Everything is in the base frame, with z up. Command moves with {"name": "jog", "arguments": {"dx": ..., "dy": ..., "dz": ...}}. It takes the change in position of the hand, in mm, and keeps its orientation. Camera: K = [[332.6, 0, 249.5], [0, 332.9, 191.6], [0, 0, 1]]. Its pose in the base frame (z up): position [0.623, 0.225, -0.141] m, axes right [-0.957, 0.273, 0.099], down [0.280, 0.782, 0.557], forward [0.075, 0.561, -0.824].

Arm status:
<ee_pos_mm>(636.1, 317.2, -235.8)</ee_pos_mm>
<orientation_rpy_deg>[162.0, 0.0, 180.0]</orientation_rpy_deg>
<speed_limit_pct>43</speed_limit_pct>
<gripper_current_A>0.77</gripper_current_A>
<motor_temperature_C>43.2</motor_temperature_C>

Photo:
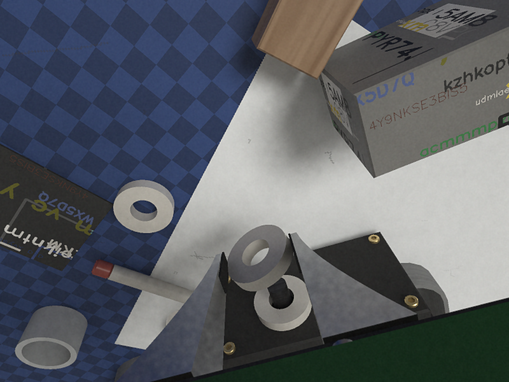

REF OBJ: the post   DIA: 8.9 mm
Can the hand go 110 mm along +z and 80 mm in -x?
{"name": "jog", "arguments": {"dx": -80.0, "dy": 0.0, "dz": 110.0}}
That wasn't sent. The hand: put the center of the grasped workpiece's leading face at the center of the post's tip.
{"name": "jog", "arguments": {"dx": -0.7, "dy": 25.0, "dz": -7.7}}
